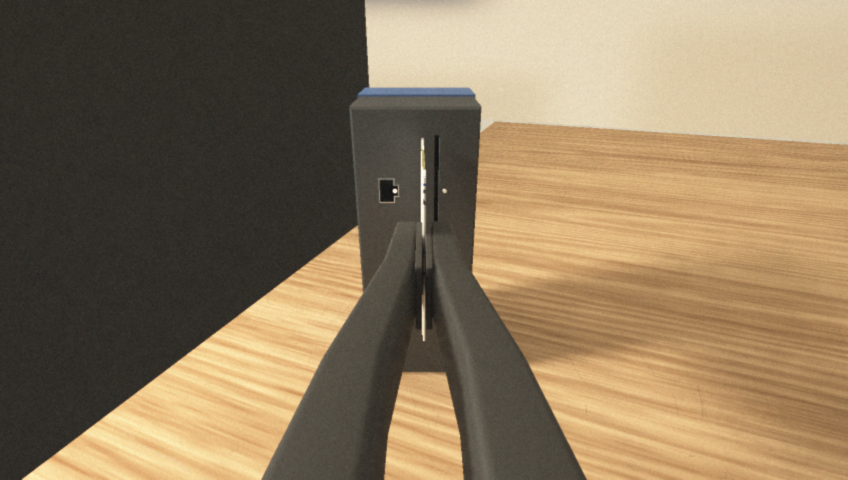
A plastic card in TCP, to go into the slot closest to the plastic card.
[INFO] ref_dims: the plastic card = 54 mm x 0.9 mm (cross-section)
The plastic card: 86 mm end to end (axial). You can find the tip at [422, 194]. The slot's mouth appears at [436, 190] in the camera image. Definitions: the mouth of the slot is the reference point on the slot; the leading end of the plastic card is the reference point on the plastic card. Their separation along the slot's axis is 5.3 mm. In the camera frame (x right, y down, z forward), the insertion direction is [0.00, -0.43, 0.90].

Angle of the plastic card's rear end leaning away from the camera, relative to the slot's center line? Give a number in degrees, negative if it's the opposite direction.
-5
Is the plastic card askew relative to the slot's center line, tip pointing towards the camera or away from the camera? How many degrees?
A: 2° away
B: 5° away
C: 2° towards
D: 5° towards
B
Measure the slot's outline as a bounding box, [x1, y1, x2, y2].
[433, 136, 439, 239]
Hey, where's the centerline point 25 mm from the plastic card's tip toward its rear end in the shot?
[422, 208]
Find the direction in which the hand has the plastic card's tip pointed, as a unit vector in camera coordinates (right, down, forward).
[-0.01, -0.35, 0.94]
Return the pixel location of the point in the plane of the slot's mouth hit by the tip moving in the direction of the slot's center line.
[422, 191]
